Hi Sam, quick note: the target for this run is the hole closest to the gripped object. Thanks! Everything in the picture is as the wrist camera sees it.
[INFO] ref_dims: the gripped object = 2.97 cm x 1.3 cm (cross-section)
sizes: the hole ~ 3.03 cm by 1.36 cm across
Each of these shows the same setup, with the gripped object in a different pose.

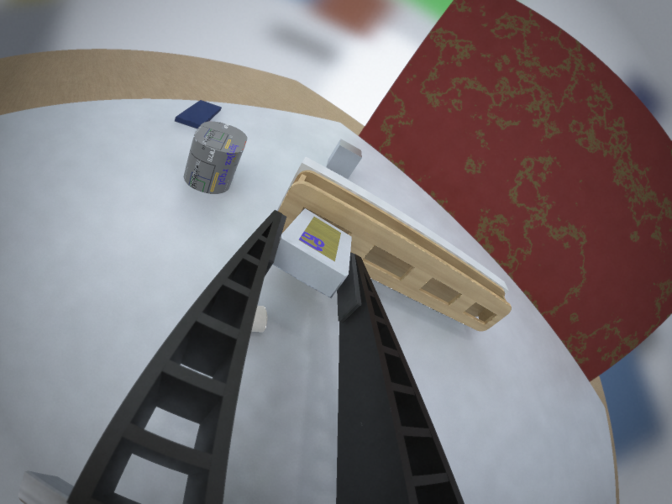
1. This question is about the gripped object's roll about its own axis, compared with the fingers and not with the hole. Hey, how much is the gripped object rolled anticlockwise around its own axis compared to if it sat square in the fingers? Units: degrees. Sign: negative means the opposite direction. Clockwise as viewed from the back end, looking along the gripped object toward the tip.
2.1
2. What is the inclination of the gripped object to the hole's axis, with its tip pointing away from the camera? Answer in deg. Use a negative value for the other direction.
15.7
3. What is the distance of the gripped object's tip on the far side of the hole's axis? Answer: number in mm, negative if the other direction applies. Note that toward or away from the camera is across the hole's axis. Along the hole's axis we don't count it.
-2

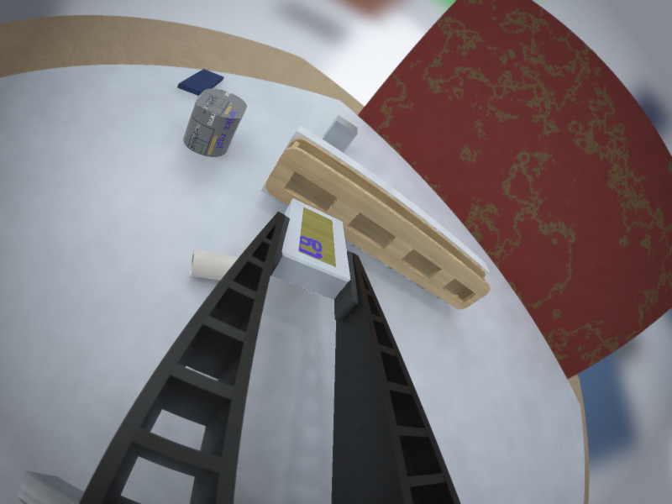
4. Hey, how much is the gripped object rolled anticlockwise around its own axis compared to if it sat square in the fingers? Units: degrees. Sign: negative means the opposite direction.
3.9
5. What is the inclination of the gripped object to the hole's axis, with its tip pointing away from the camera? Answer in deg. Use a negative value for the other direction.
8.3
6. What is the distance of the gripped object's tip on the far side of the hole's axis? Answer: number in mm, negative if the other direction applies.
1

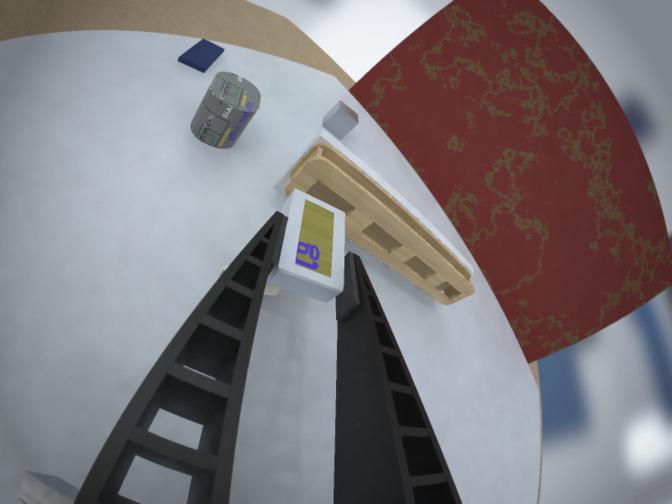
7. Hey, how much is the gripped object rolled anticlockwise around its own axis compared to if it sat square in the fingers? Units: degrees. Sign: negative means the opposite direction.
-0.3
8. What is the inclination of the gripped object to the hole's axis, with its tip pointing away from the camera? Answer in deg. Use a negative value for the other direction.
-3.4
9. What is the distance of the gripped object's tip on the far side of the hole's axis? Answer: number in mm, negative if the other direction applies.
-12
